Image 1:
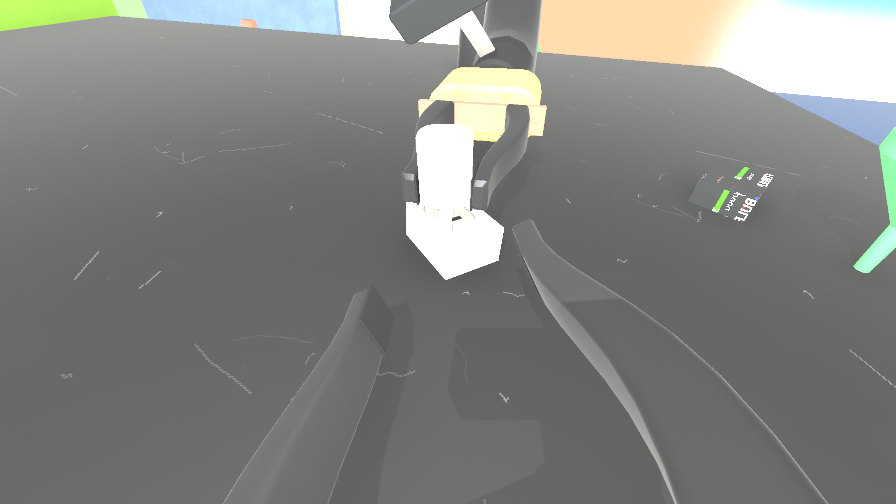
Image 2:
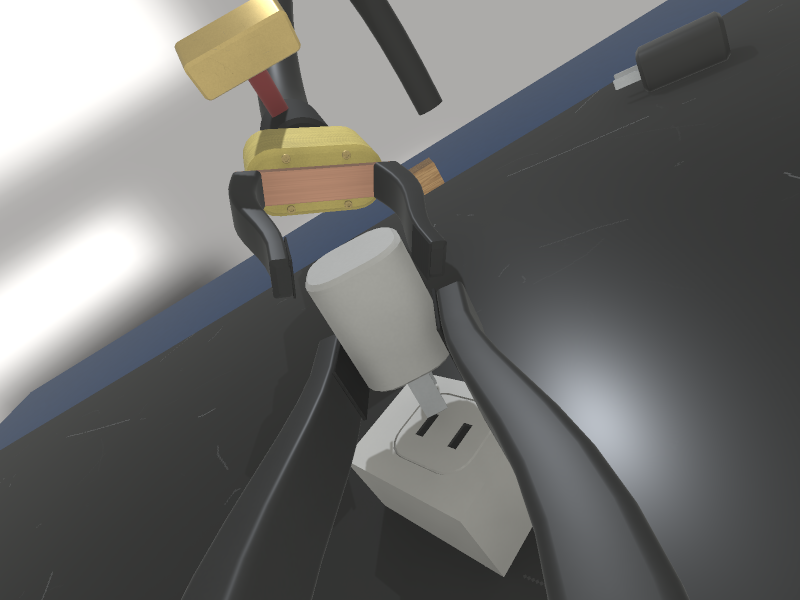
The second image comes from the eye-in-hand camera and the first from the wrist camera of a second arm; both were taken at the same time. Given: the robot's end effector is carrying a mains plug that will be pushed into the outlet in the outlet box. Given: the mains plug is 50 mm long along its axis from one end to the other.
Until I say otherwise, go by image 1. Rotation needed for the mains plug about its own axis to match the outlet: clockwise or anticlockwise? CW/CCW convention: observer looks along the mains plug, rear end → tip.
Anticlockwise
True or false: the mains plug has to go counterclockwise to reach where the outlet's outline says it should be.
True.
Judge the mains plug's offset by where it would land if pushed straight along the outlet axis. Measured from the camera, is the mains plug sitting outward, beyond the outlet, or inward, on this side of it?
Inward
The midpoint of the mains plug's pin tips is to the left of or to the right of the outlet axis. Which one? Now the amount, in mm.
0.8 mm left
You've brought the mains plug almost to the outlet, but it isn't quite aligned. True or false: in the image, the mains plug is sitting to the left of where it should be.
True
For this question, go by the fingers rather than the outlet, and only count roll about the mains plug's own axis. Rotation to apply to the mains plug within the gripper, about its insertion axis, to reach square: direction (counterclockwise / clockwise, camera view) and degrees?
clockwise, 10°
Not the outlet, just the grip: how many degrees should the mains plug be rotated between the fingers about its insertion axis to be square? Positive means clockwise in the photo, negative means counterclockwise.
10°
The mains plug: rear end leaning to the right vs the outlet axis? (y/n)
No
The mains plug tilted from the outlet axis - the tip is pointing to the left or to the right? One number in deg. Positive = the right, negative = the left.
+4
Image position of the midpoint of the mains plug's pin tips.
[446, 223]
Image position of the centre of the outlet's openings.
[449, 213]
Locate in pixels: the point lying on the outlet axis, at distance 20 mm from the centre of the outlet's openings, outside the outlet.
[451, 181]
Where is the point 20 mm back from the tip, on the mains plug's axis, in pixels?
[446, 190]
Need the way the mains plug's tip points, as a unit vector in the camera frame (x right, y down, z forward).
[0.02, 0.78, 0.62]
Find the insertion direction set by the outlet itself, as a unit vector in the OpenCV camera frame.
[-0.05, 0.79, 0.61]
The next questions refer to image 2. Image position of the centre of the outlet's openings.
[443, 429]
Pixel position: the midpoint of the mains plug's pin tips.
[432, 399]
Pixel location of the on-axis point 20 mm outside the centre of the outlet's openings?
[405, 378]
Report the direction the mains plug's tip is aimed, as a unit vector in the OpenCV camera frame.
[0.44, 0.80, 0.41]
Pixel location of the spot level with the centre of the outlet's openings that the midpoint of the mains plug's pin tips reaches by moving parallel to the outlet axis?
[434, 401]
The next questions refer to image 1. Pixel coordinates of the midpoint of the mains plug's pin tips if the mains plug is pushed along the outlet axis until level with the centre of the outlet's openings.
[446, 225]
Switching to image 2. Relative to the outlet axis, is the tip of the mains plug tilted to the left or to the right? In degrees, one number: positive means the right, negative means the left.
-4
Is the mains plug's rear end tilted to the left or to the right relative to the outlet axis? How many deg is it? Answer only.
4° right
